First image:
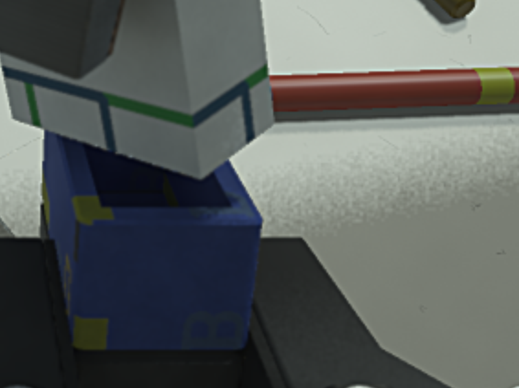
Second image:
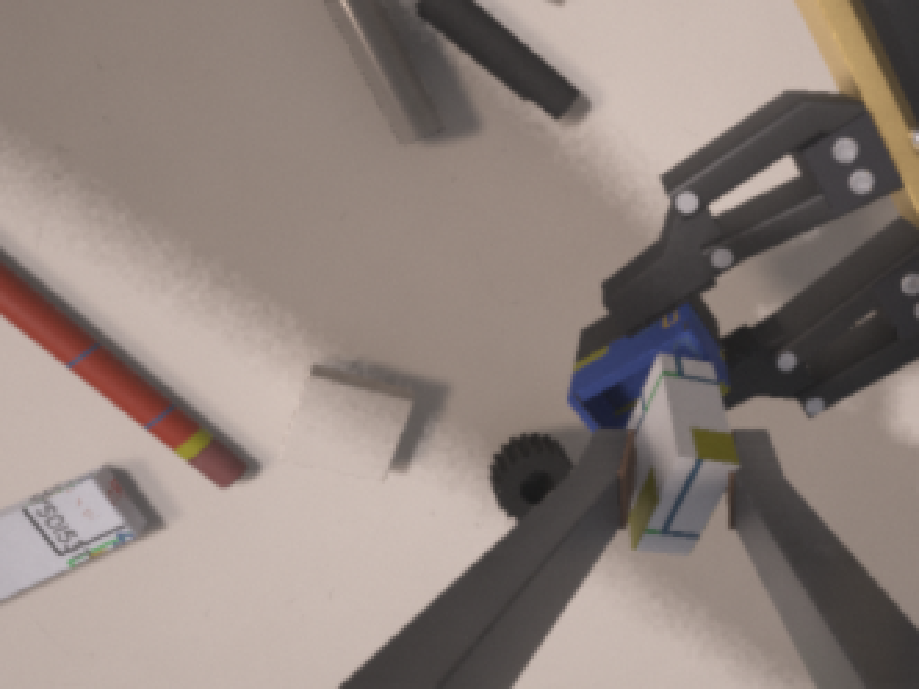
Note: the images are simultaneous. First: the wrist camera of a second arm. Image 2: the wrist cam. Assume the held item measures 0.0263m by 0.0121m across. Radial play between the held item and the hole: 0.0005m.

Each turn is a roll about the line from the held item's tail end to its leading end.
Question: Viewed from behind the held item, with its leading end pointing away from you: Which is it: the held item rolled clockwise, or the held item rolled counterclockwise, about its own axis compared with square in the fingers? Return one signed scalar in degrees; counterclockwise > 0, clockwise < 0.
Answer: -22
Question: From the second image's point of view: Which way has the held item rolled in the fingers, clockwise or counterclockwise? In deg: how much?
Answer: Clockwise, 22°
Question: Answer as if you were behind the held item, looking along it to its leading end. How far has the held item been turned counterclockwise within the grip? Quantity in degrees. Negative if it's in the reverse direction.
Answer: -22
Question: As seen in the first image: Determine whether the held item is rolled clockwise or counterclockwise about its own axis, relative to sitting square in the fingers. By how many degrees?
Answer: Clockwise, 22°
